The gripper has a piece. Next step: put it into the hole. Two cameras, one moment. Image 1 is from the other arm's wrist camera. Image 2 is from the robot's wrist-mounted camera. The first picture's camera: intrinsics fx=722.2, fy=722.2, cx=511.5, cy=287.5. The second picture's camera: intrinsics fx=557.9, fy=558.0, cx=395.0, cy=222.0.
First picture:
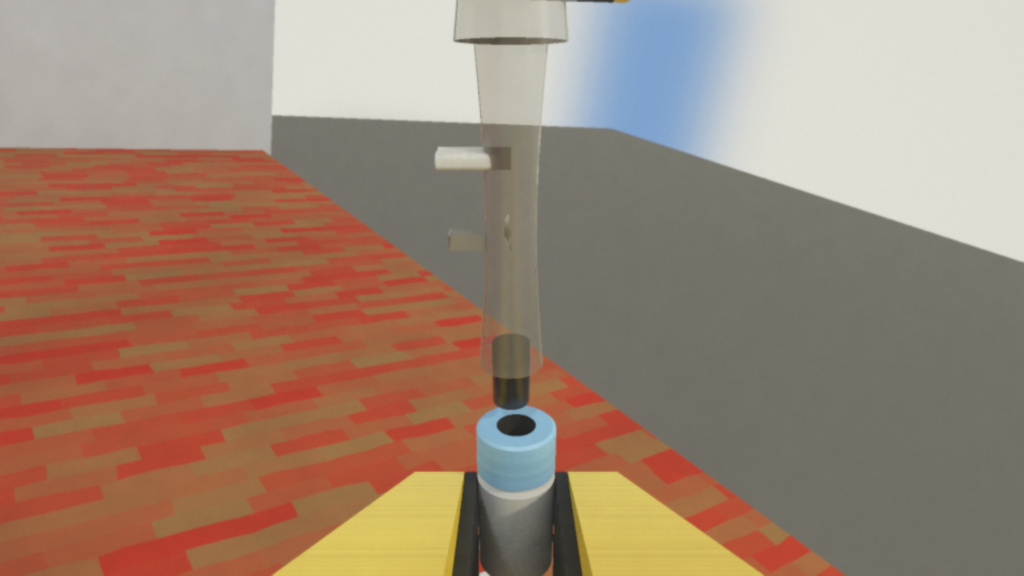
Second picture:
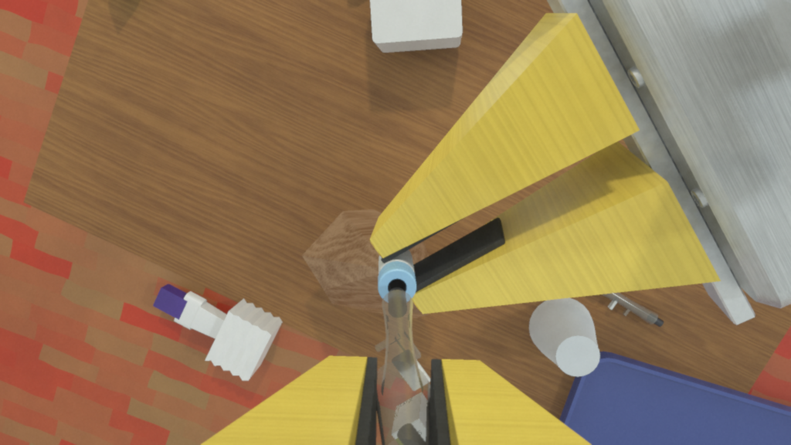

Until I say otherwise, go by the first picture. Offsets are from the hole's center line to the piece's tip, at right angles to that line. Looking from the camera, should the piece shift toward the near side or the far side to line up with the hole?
Near side

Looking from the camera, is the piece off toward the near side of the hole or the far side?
Far side

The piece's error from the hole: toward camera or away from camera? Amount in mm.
Away from camera, 0.7 mm.

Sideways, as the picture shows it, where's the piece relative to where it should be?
Too far left
